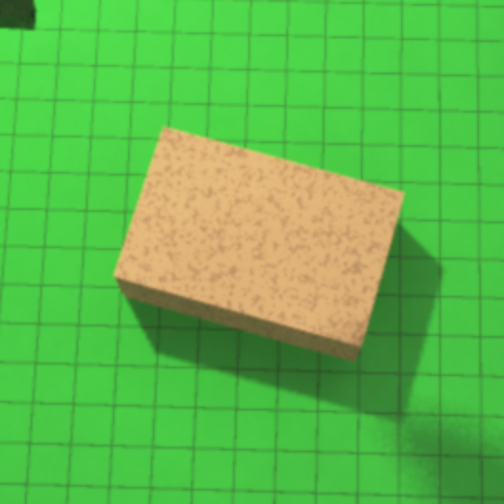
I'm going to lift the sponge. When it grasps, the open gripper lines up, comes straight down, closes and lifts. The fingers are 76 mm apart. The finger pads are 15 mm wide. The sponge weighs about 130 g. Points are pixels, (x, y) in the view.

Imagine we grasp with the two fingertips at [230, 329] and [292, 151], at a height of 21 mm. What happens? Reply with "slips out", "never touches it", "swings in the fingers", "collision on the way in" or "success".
success
